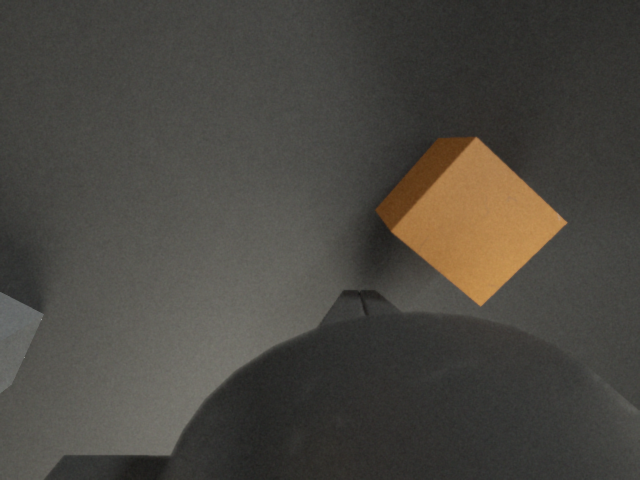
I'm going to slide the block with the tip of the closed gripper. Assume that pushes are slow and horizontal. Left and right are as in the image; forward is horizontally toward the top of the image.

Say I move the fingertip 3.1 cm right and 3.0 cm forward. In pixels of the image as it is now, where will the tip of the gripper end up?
(479, 213)

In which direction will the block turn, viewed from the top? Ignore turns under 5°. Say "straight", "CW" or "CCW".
CCW

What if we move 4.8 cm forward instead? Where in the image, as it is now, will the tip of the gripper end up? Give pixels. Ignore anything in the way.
(363, 143)
